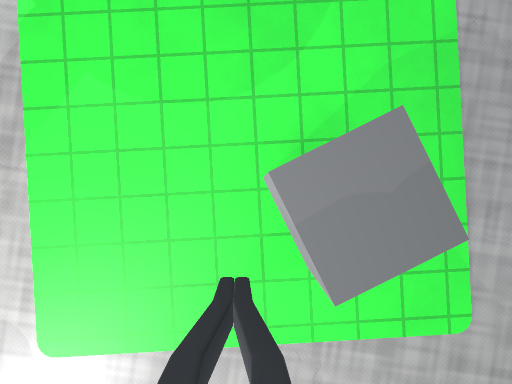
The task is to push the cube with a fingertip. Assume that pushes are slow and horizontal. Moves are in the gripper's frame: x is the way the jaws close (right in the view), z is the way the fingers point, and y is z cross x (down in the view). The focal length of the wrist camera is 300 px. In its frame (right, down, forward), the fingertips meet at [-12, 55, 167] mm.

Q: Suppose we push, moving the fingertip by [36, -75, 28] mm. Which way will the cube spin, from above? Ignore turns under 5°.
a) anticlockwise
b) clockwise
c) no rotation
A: b
